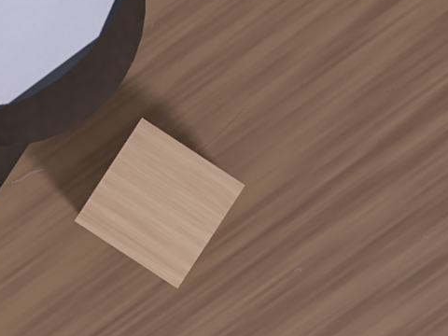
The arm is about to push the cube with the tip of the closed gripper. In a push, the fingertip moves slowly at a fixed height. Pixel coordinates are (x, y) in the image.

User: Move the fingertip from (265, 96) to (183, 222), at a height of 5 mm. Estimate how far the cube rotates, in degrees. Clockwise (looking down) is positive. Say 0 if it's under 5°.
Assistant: 39
